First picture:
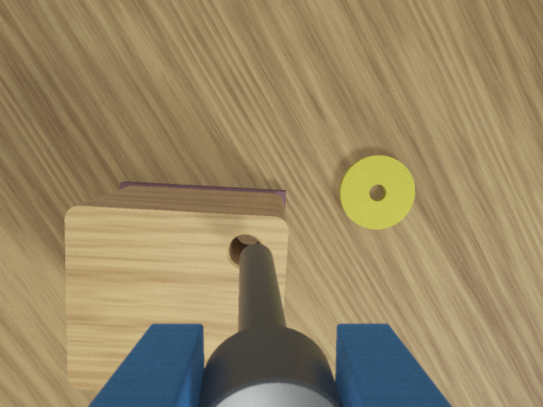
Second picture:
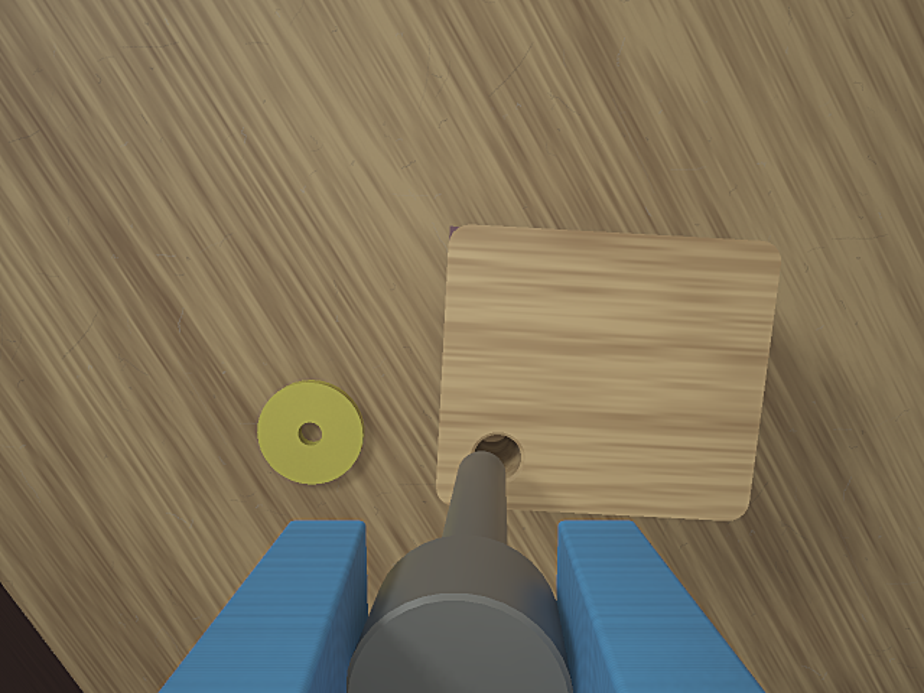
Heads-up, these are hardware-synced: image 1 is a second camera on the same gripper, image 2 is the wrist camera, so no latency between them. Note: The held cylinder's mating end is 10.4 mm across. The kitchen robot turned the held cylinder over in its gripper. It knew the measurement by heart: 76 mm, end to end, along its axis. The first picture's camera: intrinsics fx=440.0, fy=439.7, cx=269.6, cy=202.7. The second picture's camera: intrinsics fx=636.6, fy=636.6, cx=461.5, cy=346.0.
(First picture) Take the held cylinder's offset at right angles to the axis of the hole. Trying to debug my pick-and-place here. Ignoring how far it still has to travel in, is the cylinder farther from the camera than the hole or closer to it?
Closer
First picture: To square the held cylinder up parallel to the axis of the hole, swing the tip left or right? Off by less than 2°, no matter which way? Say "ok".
Right
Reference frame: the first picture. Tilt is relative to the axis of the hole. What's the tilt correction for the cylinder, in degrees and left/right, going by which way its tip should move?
4° right
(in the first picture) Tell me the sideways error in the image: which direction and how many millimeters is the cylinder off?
Right, 4 mm
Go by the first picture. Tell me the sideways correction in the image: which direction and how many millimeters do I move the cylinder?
Left, 4 mm
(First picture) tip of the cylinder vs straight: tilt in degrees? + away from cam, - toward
-3°
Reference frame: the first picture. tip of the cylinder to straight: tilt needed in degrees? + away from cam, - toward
+3°
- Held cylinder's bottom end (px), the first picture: (256, 259)
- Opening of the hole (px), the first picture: (245, 251)
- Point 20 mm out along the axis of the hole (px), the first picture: (241, 269)
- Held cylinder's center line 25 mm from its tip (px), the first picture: (259, 294)
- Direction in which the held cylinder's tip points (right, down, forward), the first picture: [-0.06, -0.22, 0.97]
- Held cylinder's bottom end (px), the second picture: (481, 474)
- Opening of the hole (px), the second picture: (497, 458)
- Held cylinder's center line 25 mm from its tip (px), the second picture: (477, 516)
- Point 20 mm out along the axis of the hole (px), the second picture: (503, 492)
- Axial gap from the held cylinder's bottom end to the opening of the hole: 10 mm
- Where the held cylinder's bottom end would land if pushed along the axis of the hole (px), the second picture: (480, 459)
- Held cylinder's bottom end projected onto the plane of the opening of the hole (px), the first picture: (257, 250)
